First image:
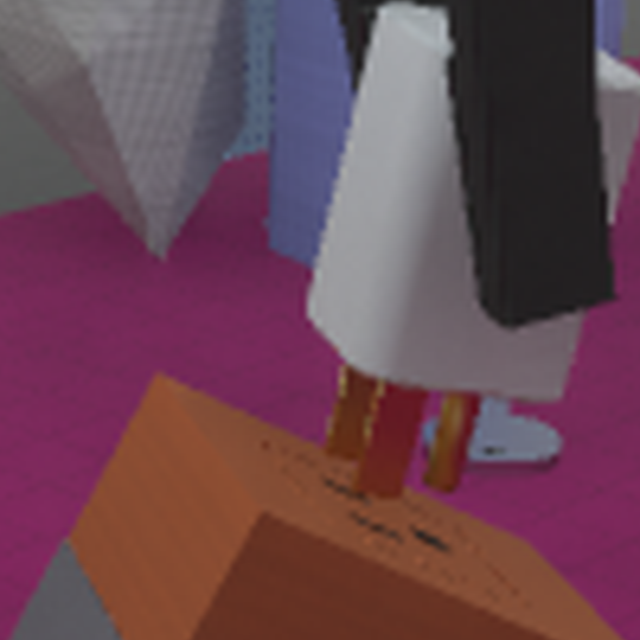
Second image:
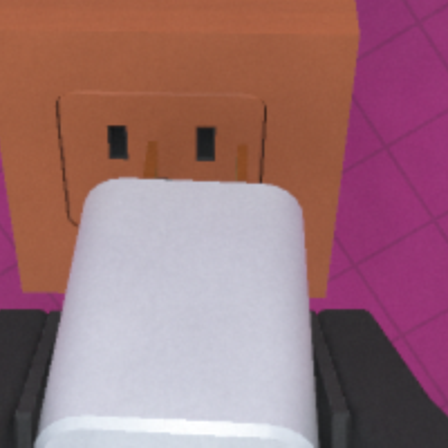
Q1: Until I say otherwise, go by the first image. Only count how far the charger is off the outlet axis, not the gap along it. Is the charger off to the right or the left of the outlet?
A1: It's off to the left.

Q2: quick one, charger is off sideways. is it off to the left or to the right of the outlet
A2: to the left

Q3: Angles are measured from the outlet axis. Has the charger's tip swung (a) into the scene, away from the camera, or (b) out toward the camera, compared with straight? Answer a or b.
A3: a

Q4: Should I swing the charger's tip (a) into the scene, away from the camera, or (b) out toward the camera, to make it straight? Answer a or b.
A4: b

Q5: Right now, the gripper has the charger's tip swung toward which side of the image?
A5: Right

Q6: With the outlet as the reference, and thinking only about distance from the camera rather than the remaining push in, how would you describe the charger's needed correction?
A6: Closer to the camera
